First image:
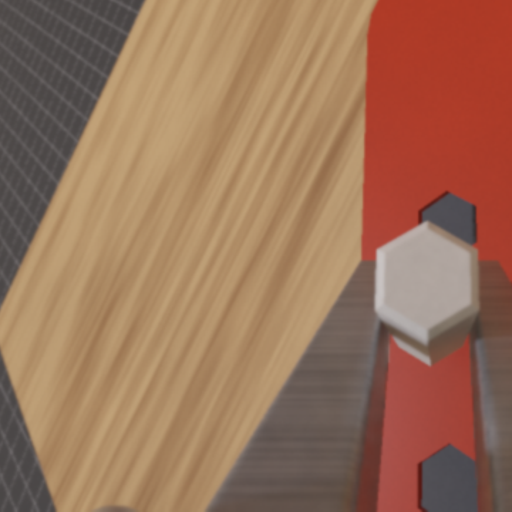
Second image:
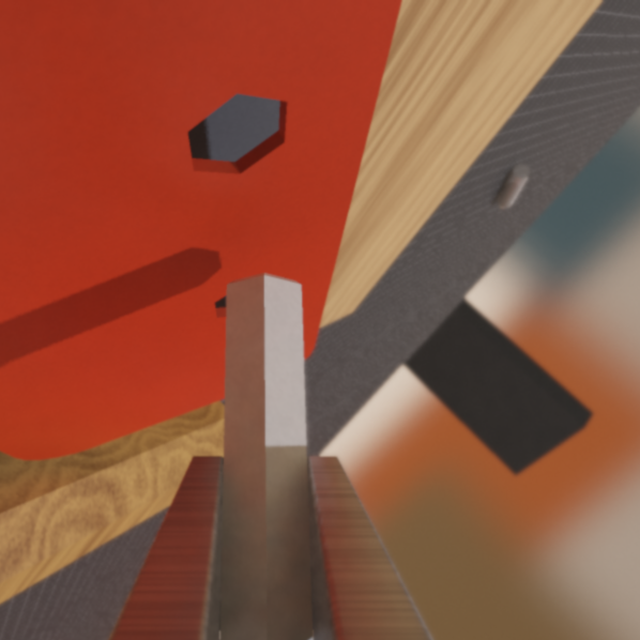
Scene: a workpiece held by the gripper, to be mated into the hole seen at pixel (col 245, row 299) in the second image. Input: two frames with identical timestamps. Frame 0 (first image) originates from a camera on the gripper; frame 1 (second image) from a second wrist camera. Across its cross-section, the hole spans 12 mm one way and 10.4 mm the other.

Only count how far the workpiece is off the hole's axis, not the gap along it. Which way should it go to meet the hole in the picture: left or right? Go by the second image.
Left
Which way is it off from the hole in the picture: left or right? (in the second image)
Right
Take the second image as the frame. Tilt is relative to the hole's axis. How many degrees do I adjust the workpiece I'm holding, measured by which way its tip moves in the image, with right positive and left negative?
-21°
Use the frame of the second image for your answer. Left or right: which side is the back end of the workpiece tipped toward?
Left
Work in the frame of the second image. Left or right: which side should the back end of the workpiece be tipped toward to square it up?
Right
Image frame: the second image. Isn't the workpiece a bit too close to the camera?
Yes
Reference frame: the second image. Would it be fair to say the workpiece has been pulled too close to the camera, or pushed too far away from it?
pulled
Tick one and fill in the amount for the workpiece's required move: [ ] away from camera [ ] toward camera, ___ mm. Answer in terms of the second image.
Away from camera, 16.3 mm
